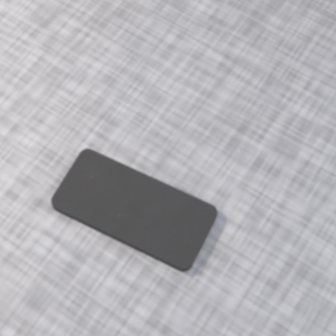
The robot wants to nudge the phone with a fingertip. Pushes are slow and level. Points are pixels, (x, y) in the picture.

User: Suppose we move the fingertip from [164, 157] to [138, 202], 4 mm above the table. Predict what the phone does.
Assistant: It slides along with almost no turn.
